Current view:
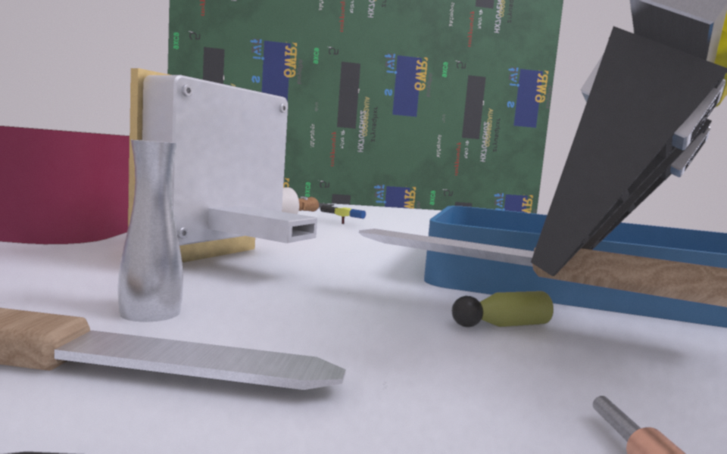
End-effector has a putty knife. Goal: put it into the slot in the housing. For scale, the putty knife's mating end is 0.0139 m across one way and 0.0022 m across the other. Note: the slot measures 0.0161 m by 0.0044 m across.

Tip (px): [361, 233]
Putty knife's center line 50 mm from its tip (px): [485, 251]
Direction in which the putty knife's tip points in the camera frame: [-0.91, -0.13, 0.38]
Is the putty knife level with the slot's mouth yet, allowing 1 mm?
No
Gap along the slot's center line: 23 mm
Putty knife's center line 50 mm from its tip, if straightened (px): [482, 252]
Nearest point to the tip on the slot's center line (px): [352, 238]
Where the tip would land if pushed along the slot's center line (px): [313, 225]
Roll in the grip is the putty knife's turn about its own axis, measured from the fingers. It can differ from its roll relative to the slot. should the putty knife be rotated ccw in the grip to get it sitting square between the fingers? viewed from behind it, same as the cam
yes
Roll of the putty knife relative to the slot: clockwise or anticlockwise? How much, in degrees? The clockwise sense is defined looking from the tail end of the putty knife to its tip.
Clockwise, 23°
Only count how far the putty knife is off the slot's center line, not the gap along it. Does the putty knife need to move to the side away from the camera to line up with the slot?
No
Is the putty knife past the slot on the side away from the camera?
Yes
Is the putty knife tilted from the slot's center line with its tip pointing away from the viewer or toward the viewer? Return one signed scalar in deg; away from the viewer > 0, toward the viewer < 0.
-5
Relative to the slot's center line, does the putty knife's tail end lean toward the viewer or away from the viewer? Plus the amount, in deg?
Away, 5°
